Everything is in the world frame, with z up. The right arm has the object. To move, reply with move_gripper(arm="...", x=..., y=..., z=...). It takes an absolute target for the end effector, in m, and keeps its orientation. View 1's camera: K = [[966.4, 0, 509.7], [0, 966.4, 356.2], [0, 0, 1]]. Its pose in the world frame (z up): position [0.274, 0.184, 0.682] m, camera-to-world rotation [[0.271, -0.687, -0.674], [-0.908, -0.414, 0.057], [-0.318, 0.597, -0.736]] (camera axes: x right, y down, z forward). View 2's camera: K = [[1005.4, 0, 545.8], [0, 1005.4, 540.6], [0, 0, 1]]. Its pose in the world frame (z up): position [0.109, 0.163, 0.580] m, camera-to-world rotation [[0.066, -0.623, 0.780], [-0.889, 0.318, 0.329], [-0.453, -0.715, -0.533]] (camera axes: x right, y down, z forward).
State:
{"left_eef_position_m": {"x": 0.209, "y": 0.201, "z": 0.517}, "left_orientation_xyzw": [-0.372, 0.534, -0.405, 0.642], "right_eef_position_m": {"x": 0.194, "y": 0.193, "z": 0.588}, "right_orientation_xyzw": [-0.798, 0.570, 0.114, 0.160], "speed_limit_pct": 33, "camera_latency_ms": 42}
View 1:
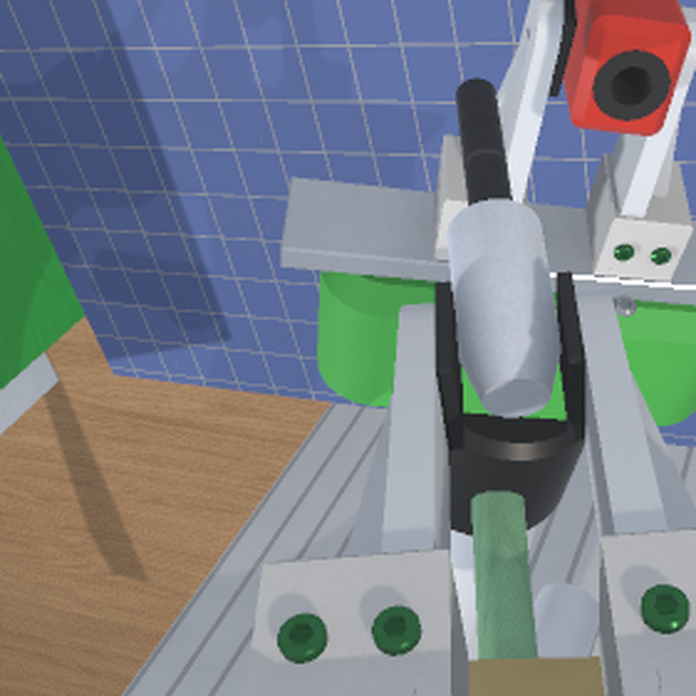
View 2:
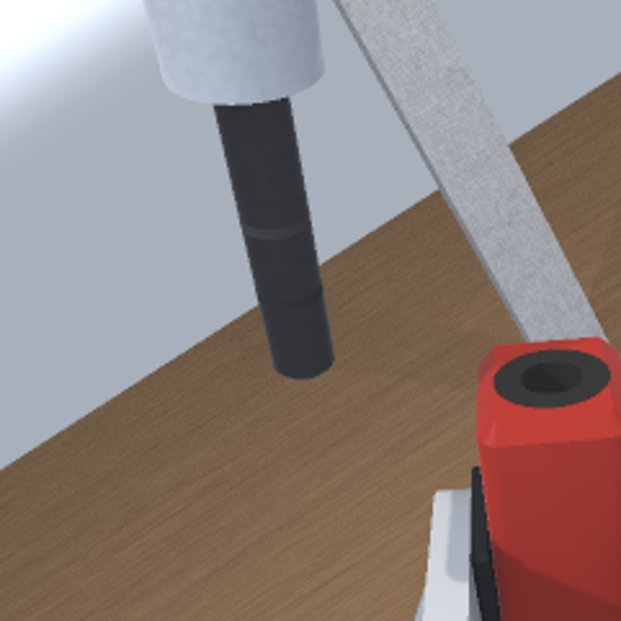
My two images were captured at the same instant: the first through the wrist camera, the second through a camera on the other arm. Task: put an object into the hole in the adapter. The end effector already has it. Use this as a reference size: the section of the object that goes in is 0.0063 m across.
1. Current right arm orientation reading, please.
[-0.798, 0.570, 0.114, 0.160]
